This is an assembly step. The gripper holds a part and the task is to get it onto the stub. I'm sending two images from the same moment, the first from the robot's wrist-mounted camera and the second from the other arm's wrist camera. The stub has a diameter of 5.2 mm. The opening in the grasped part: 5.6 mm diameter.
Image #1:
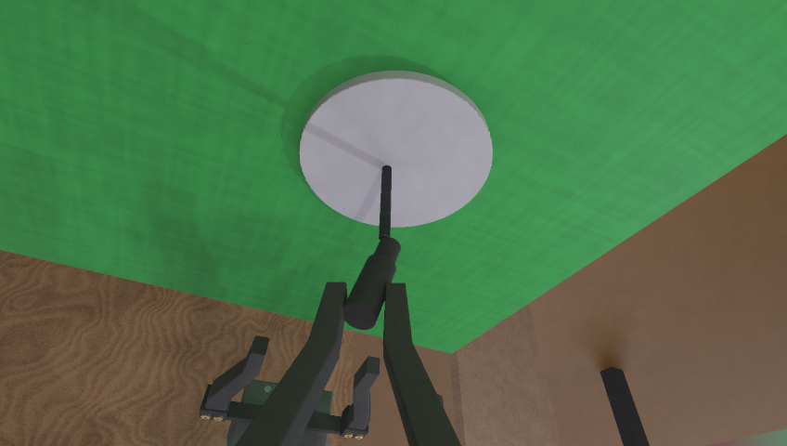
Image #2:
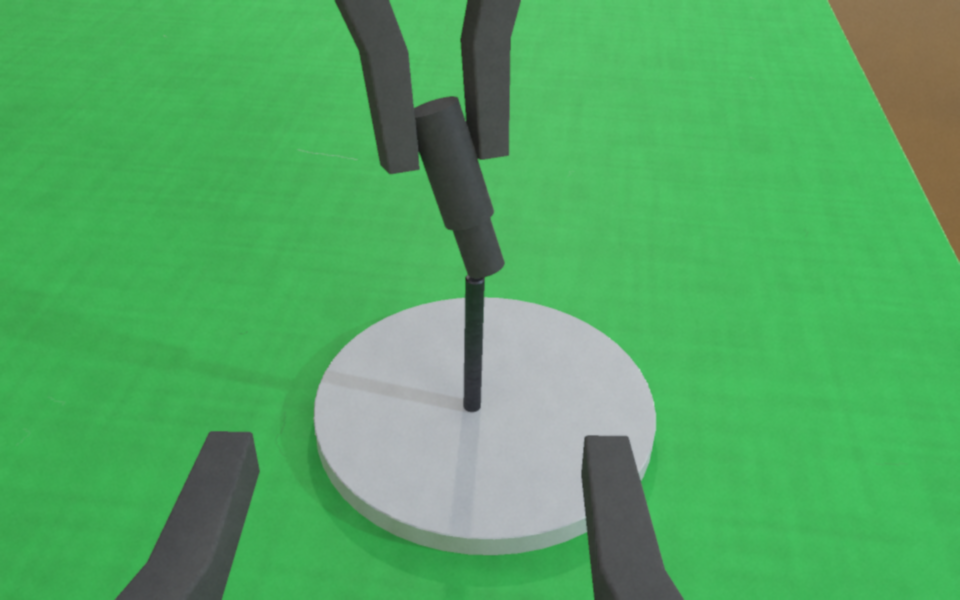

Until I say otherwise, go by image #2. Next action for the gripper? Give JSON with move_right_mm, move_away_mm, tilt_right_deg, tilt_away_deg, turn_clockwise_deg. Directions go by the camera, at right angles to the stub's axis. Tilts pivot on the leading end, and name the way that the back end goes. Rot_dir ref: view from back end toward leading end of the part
{"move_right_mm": -2.8, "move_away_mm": 0.5, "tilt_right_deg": 18, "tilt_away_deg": -11, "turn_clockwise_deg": 0}
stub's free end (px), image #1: [384, 238]
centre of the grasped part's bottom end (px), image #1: [390, 246]
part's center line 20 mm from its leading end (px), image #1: [377, 274]
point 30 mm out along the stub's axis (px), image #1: [382, 298]
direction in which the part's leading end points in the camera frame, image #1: [0.25, -0.53, 0.81]
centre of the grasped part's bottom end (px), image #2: [486, 269]
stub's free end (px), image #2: [475, 277]
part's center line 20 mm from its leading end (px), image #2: [462, 198]
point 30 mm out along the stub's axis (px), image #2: [477, 175]
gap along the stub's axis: 3 mm
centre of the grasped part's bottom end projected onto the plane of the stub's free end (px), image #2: [486, 278]
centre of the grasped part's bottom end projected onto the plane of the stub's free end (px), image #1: [390, 240]

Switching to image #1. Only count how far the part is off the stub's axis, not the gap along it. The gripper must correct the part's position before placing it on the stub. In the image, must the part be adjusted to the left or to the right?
To the left

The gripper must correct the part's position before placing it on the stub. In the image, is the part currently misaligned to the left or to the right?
To the right

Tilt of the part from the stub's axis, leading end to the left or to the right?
right

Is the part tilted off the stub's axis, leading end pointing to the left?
no
